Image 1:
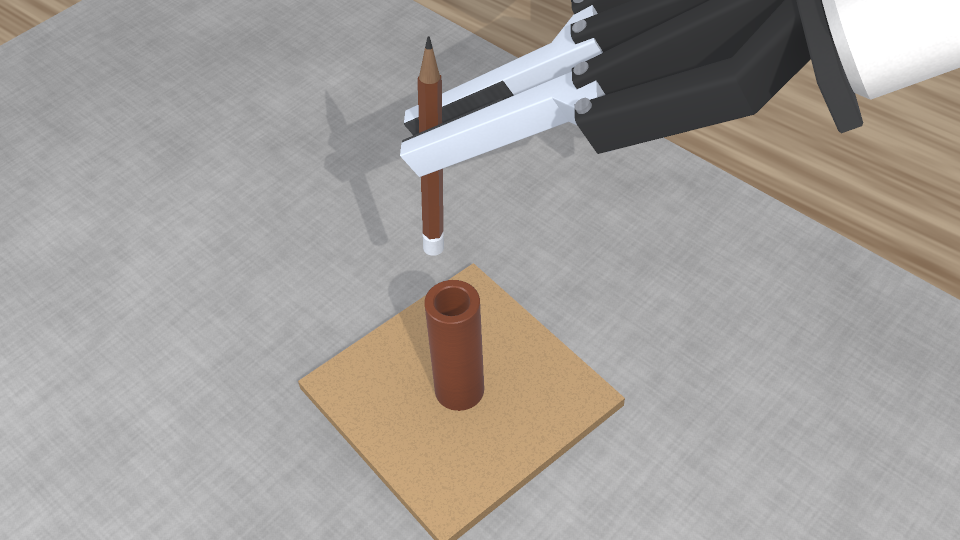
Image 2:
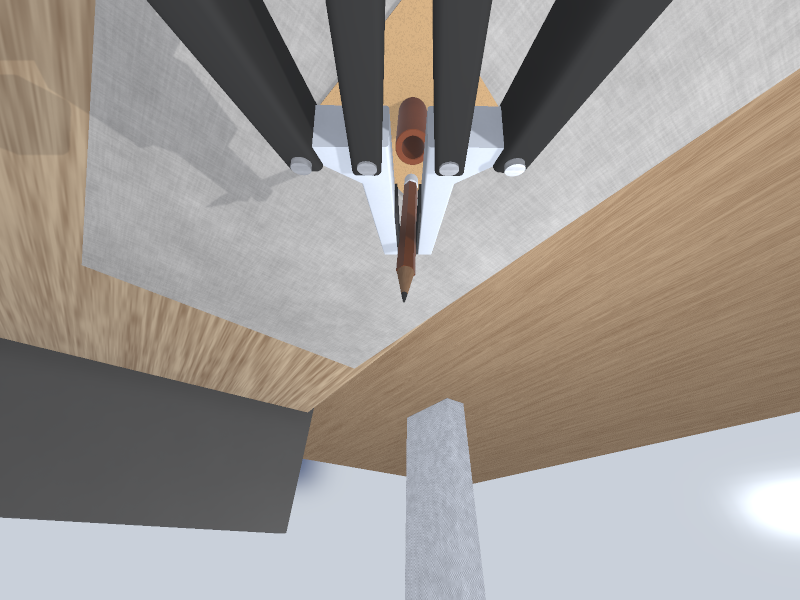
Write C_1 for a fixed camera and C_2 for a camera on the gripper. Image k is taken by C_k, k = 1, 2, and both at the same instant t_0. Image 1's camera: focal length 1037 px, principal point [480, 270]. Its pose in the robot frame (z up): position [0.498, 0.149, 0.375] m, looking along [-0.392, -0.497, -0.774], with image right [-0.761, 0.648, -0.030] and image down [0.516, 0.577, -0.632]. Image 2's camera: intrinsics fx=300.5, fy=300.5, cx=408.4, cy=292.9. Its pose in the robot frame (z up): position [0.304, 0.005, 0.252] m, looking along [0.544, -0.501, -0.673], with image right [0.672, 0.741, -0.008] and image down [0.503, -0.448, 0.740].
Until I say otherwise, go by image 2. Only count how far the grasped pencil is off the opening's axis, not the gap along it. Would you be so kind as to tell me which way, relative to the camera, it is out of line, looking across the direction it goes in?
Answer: Away from the camera
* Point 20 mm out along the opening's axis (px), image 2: [412, 163]
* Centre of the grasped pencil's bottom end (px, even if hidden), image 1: [433, 249]
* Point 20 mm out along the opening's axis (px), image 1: [449, 266]
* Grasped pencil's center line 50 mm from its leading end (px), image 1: [431, 144]
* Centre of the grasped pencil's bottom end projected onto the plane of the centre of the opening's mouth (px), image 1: [438, 299]
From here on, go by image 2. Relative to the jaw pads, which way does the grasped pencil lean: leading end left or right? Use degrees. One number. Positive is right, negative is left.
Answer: 2
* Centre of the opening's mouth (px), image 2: [412, 148]
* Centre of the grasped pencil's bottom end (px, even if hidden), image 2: [411, 179]
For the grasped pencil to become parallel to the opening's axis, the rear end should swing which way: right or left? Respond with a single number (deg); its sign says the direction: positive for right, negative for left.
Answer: 1
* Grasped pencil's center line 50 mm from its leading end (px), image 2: [408, 230]
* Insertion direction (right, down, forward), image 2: [0.01, -0.74, 0.67]
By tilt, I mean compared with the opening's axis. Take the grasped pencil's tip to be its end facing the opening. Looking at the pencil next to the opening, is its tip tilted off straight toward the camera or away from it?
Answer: Its tip is tilted off away from the camera.
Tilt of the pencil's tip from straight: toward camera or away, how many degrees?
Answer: Away, 3°
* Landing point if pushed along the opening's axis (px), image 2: [411, 156]
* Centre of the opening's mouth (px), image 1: [452, 300]
